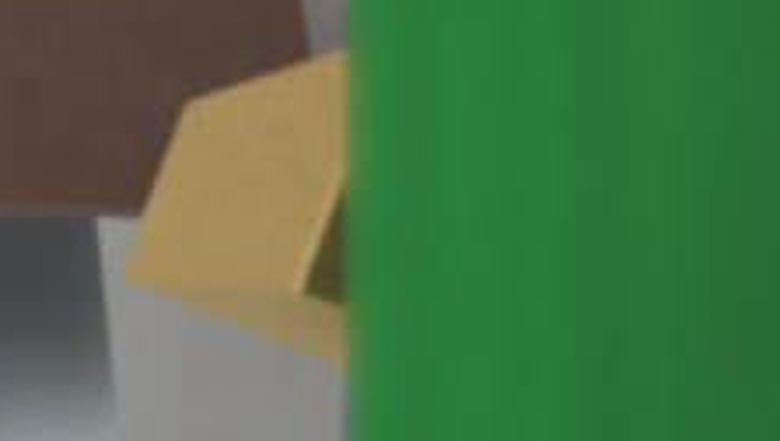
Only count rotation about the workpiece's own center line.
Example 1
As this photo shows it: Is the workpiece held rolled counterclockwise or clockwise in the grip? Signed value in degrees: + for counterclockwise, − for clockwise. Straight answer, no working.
-22
